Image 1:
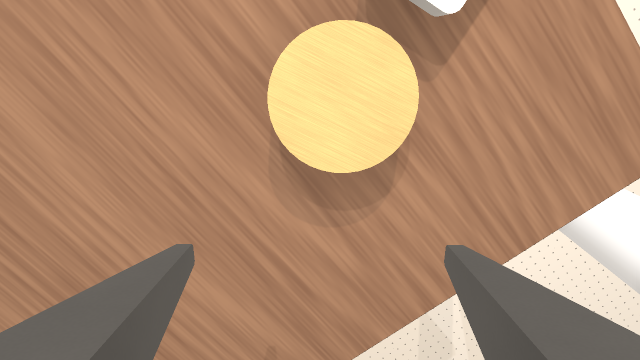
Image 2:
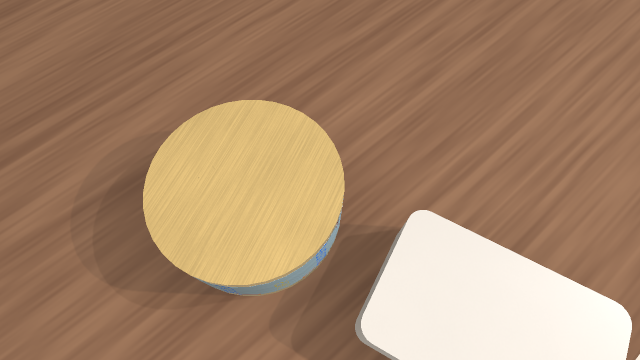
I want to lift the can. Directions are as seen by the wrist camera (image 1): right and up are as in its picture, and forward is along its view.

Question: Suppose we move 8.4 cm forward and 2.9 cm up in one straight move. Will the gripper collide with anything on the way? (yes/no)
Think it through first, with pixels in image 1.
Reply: Path of the gripper's tip: (319, 253) to (319, 175)
Height above the table: 13.4 cm to 4.5 cm
Nothing is in the way.
Answer: no

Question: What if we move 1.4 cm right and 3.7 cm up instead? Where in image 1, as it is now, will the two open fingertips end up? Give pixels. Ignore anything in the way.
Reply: (232, 152) and (483, 153)

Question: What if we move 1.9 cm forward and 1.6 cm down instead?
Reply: (208, 283) and (430, 283)

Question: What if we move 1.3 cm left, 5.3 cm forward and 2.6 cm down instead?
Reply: (201, 286) and (385, 286)

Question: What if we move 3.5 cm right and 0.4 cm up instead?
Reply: (289, 240) and (540, 241)

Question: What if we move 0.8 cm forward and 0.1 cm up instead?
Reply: (200, 247) and (438, 248)

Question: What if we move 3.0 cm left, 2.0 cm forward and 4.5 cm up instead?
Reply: (134, 134) and (356, 135)

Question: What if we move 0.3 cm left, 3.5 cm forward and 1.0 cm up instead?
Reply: (212, 217) and (414, 218)

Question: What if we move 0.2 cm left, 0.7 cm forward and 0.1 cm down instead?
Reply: (194, 251) and (433, 252)
